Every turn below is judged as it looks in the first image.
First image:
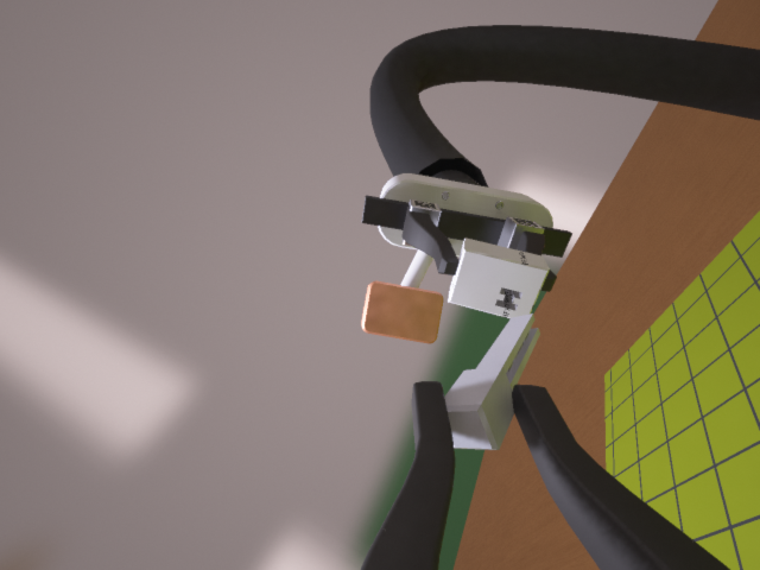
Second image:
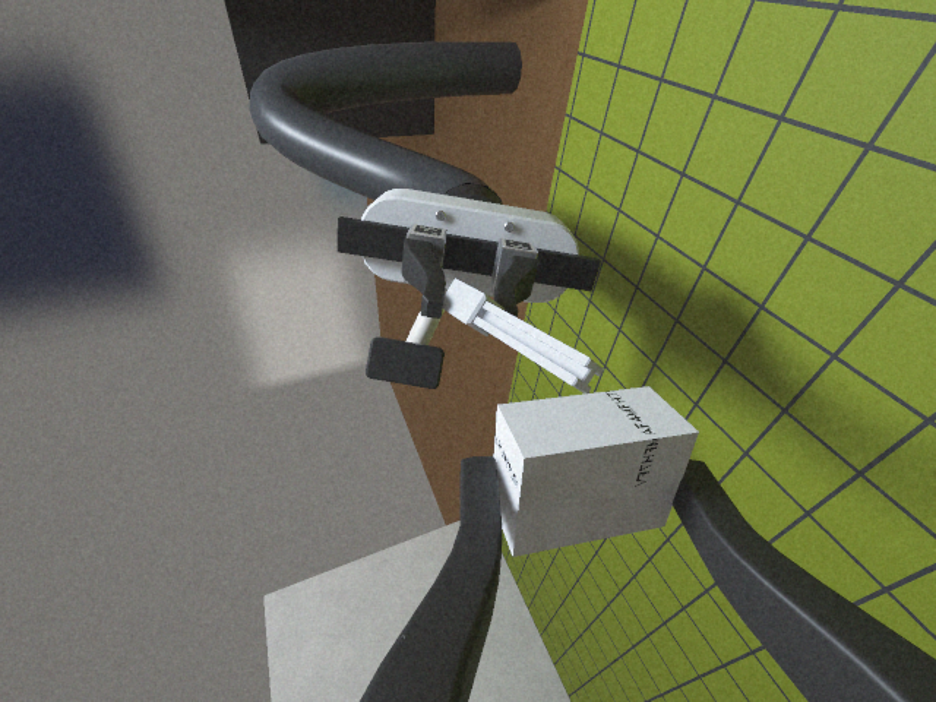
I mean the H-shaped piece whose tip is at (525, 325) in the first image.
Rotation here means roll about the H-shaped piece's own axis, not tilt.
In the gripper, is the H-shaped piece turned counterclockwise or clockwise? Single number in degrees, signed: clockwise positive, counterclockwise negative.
-28.8
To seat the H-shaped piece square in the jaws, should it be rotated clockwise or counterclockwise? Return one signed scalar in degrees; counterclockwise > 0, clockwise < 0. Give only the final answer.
-28.8
